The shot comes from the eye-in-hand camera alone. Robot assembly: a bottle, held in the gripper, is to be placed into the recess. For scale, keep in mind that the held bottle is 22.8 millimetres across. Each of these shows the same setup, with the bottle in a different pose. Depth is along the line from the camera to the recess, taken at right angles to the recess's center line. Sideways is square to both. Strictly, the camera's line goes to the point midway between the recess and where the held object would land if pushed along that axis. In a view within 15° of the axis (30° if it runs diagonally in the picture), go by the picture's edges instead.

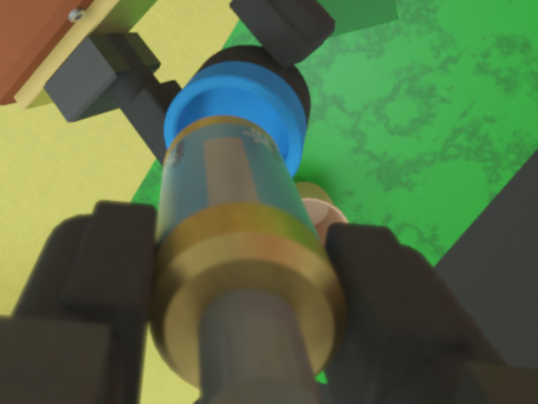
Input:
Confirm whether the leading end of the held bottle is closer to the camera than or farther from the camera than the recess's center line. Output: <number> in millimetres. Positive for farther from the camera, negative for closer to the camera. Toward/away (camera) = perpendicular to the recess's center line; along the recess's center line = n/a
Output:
-4.2

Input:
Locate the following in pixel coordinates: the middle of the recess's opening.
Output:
(230, 141)

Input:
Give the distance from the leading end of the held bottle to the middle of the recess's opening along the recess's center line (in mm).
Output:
17.6 mm

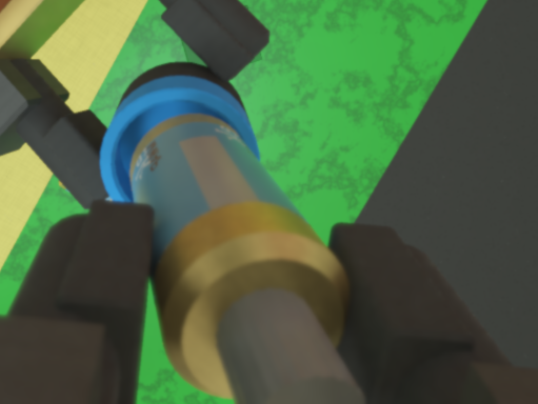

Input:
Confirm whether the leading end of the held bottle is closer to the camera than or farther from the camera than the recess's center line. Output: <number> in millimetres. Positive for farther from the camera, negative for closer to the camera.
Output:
-1.2

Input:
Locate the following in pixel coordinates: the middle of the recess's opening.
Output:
(179, 165)

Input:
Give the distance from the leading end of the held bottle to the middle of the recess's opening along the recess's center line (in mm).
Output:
2.7 mm

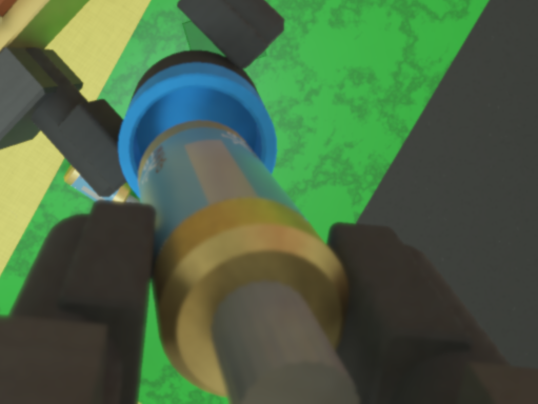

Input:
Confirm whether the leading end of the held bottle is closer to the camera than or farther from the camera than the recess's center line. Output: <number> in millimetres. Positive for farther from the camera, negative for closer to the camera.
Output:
2.9

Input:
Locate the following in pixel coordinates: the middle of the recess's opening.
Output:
(197, 150)

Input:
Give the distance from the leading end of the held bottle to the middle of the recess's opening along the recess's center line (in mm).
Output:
4.2 mm

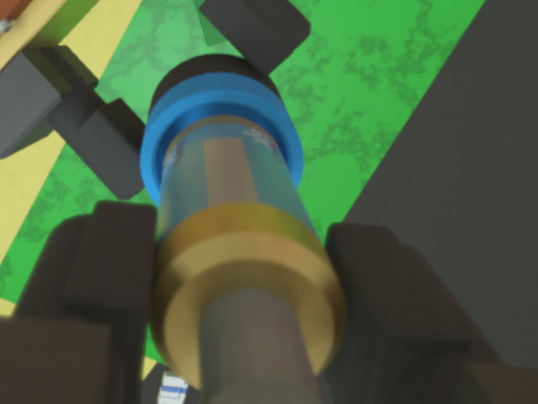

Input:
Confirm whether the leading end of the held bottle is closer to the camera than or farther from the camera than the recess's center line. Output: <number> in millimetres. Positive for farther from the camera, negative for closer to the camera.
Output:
-0.3

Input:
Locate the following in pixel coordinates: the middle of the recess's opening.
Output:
(221, 165)

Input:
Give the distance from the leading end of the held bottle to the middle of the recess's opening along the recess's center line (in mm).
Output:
1.0 mm

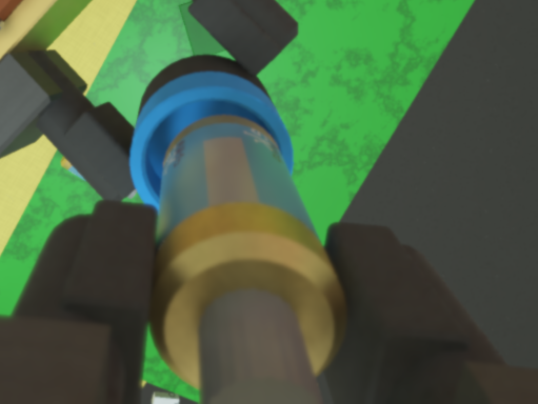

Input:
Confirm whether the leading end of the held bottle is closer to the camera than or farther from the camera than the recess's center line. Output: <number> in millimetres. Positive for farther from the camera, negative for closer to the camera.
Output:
0.6

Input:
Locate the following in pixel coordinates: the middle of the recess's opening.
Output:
(211, 164)

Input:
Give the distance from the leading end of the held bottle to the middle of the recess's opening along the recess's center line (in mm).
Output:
0.7 mm

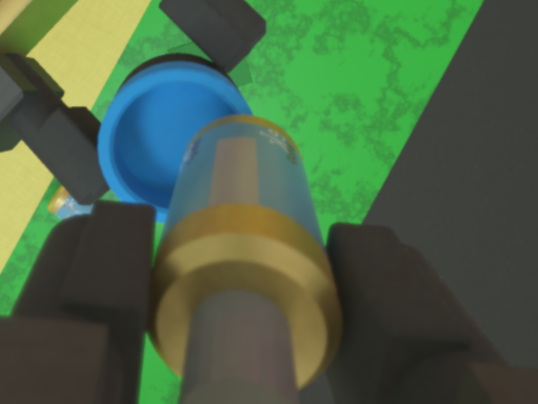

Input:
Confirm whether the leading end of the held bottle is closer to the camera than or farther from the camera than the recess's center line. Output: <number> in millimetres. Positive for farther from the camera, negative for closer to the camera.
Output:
5.4

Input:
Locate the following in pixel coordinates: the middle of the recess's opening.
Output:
(179, 149)

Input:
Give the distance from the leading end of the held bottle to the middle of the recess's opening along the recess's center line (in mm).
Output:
1.6 mm

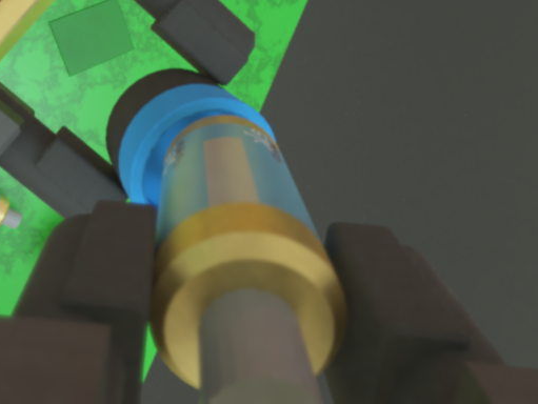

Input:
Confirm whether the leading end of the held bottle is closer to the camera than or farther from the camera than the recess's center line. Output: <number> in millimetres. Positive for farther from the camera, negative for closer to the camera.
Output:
-1.2

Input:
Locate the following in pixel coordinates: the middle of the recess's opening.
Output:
(207, 174)

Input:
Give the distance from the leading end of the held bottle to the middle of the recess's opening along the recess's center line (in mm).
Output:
3.4 mm
